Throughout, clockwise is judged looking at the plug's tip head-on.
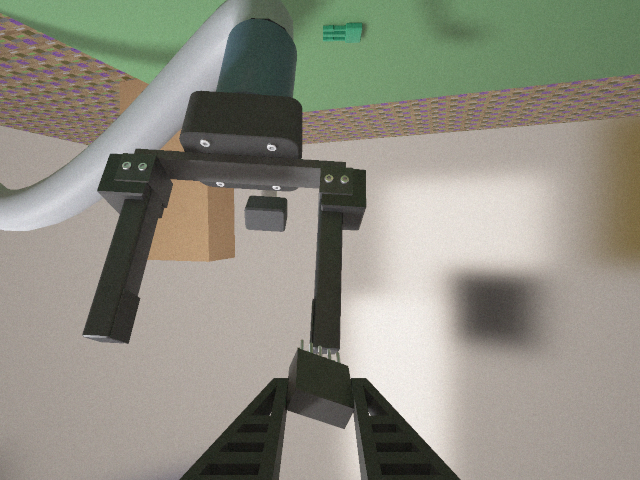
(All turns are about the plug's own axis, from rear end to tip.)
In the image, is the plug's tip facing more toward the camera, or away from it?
Away

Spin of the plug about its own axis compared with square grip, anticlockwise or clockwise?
Anticlockwise
